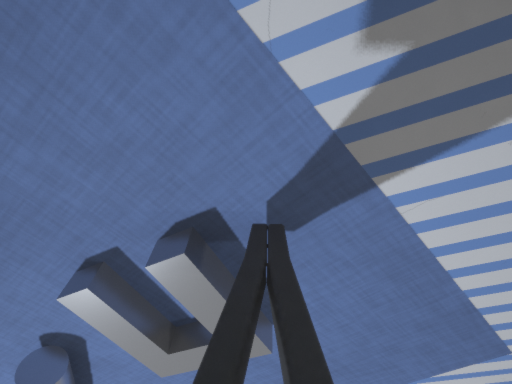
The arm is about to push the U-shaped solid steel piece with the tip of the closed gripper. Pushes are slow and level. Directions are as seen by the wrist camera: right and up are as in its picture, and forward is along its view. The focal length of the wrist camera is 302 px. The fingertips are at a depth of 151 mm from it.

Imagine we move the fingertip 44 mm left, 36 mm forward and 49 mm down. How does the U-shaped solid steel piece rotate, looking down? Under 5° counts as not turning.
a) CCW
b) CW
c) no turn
c
